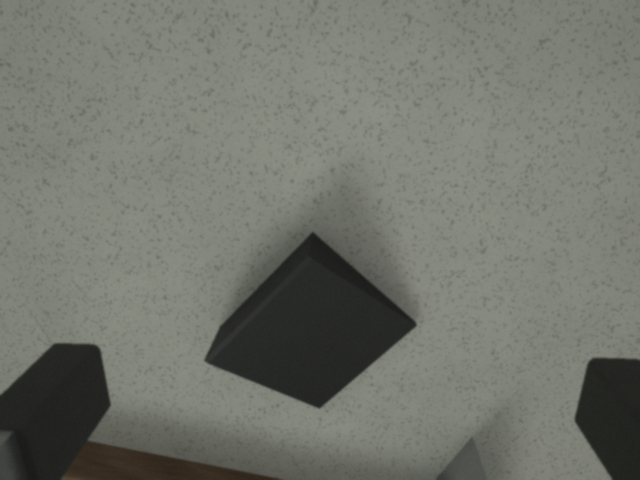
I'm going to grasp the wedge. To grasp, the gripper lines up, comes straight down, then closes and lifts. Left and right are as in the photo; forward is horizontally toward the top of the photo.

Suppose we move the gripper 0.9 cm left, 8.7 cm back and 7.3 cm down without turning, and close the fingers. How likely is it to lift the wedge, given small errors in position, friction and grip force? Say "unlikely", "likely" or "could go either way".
unlikely

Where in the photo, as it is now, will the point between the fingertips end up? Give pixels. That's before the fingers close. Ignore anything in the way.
[316, 443]

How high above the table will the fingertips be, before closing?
1.6 cm
